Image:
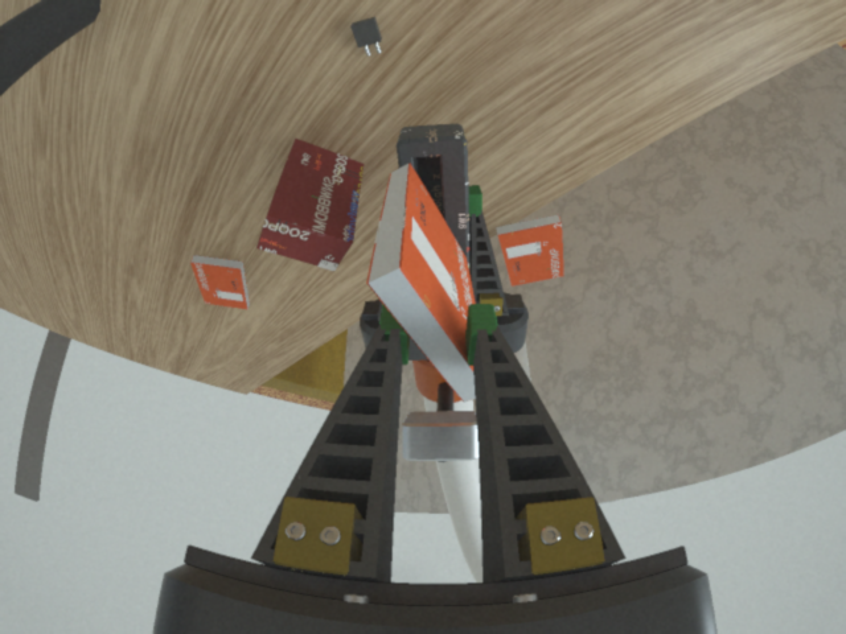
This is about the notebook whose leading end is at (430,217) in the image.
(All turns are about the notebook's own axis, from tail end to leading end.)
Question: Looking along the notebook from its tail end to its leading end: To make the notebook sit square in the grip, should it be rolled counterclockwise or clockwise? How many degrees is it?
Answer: Clockwise, 29°
